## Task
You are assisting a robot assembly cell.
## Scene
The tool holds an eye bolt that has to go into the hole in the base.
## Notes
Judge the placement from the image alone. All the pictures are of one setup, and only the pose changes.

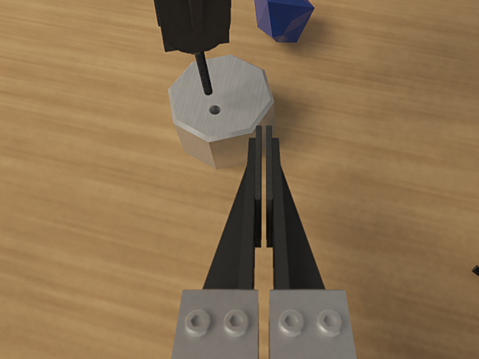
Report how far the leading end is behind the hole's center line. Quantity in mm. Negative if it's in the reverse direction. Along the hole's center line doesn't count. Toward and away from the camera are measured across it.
3
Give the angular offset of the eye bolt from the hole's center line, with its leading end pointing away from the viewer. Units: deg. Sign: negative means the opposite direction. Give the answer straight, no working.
0
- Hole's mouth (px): (215, 109)

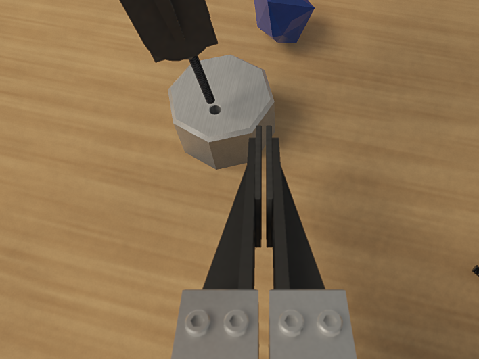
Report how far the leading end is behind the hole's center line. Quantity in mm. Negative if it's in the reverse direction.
-2
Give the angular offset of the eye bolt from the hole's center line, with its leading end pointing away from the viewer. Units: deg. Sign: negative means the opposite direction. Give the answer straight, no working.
-6
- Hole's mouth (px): (215, 109)

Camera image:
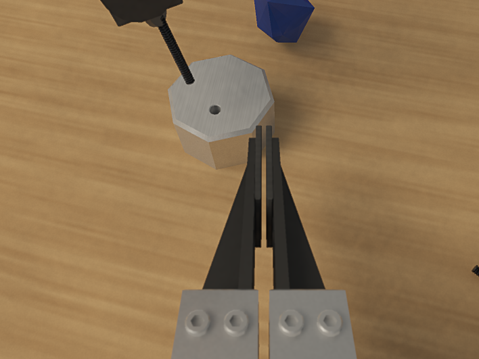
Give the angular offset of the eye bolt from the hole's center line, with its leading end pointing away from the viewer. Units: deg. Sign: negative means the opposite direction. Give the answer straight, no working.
-15
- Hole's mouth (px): (215, 109)

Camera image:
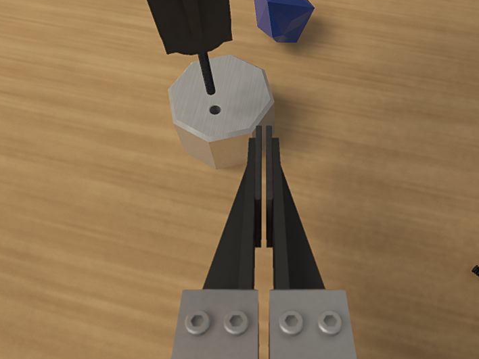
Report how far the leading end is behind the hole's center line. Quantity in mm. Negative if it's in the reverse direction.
0
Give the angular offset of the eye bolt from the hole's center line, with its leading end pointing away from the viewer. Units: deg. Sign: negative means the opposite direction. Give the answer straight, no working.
0
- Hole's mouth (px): (215, 109)

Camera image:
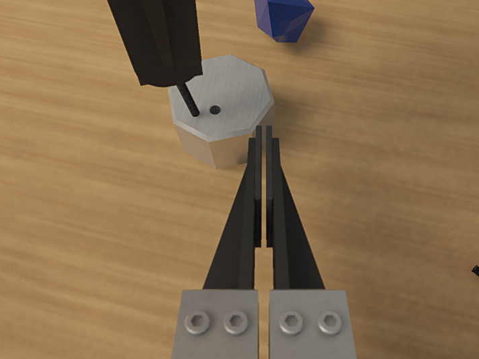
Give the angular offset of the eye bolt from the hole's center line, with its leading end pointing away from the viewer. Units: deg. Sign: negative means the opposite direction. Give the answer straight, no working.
0
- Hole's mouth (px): (215, 109)

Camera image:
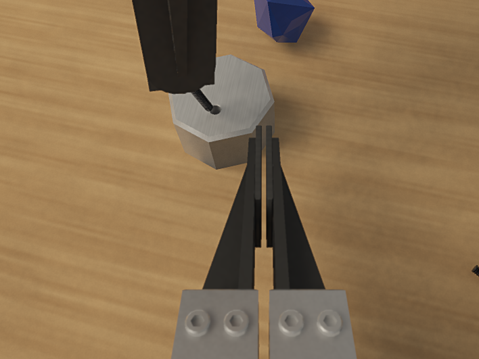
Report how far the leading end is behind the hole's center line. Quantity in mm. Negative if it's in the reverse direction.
-1
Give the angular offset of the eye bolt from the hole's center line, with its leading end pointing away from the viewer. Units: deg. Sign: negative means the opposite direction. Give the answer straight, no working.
12
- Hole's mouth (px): (215, 109)
